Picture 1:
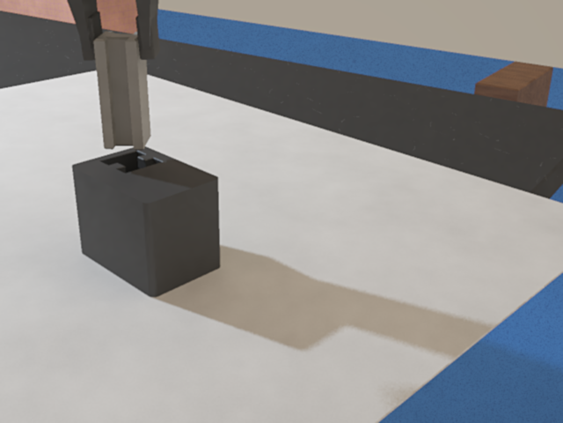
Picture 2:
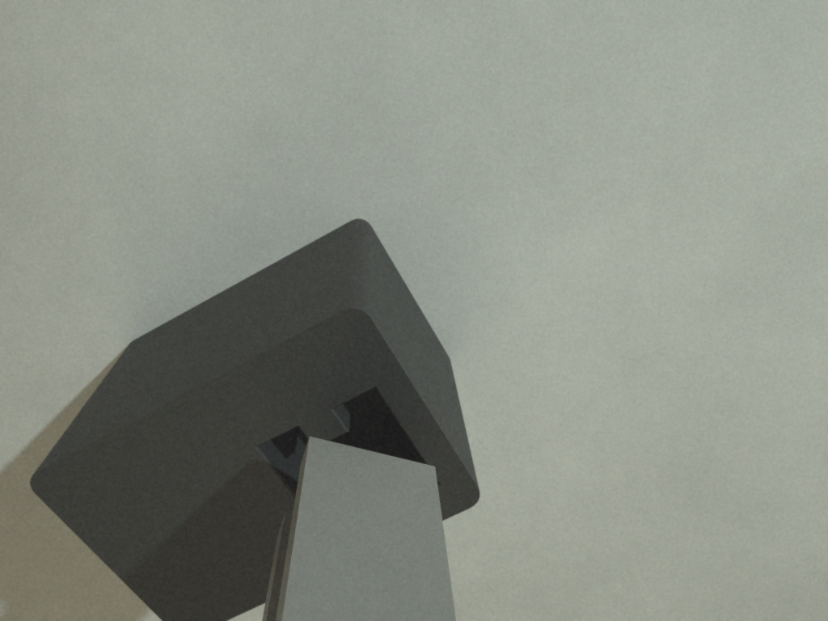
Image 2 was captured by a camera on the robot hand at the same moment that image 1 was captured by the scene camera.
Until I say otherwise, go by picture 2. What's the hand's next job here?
Roll the held H-shaped peg 43.2° clockwise, as seen from its rear end. Then guide it straight in.
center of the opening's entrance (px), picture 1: (131, 161)
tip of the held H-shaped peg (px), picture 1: (128, 143)
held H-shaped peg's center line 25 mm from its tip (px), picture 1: (124, 101)
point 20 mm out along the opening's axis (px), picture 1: (128, 128)
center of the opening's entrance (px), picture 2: (350, 466)
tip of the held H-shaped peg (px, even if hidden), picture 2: (355, 498)
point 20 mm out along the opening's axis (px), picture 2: (346, 540)
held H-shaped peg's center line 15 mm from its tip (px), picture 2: (352, 559)
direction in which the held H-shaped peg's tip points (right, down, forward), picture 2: [-0.06, -0.41, 0.91]
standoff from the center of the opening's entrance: 11 mm
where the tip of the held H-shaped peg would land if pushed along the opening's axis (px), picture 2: (356, 462)
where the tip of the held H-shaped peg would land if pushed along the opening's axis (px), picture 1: (129, 160)

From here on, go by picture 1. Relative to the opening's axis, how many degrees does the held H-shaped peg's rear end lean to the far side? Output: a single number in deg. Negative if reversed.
0.0
